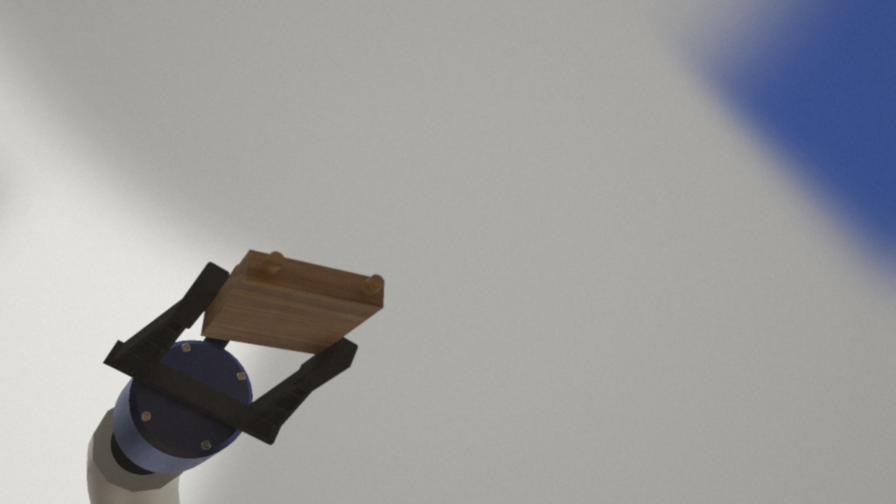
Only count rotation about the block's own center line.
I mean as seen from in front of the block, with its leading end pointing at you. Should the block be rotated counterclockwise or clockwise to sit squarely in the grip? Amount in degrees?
19 degrees clockwise
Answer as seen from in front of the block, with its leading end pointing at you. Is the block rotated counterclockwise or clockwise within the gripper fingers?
Counterclockwise
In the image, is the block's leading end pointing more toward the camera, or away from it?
Toward
